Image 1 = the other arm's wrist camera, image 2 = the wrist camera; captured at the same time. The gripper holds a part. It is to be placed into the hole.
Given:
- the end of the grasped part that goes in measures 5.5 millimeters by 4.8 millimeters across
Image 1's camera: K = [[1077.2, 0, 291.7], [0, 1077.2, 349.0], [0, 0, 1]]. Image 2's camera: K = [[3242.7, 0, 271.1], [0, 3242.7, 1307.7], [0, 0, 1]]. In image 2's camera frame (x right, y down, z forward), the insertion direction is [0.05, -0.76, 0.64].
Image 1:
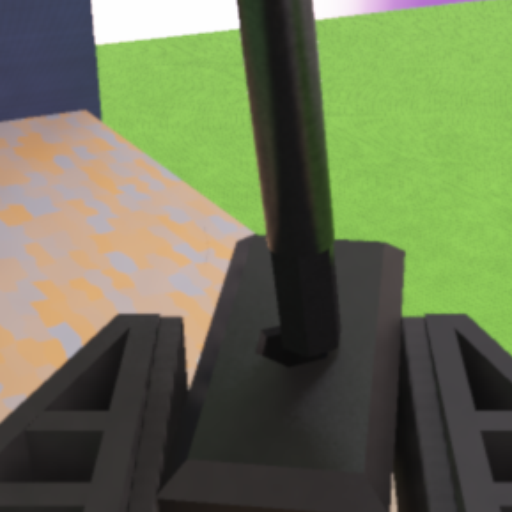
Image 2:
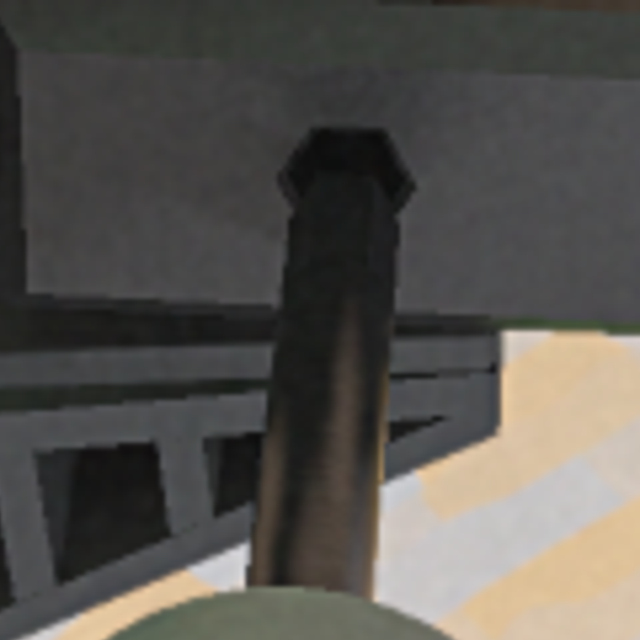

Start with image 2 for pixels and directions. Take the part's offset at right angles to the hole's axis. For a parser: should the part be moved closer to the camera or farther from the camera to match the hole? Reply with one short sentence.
It should be moved closer to the camera.

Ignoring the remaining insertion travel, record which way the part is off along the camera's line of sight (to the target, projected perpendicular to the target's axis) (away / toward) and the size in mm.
Away, 2 mm

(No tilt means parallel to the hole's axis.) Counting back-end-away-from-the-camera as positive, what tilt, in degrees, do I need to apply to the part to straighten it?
6 degrees

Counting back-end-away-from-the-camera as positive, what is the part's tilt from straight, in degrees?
-6 degrees
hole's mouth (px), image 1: [293, 343]
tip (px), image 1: [312, 341]
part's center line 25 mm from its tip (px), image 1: [281, 61]
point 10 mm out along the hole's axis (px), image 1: [293, 242]
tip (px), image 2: [345, 217]
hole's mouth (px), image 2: [346, 183]
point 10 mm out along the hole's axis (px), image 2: [338, 297]
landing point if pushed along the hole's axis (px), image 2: [345, 213]
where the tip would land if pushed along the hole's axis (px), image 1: [312, 344]
